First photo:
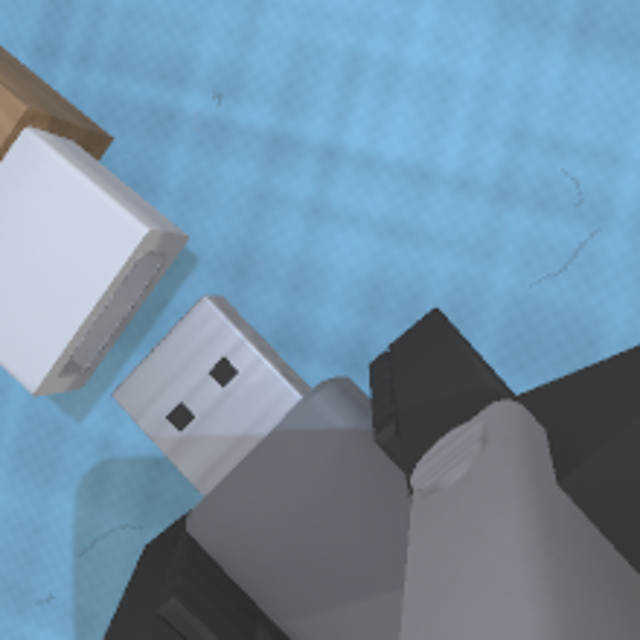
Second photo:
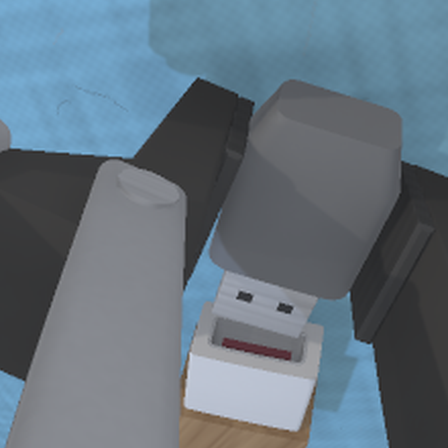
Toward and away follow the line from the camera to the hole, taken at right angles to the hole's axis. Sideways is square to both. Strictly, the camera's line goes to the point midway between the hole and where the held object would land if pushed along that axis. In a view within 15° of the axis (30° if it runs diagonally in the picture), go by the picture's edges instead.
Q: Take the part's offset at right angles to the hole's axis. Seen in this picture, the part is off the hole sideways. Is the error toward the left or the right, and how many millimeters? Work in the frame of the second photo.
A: Toward the left, 0.9 mm

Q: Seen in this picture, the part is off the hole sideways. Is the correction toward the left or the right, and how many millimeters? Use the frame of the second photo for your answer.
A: Toward the right, 0.9 mm

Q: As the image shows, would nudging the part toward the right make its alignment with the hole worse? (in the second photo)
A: No

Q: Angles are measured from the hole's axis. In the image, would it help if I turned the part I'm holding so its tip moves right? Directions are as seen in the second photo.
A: Yes
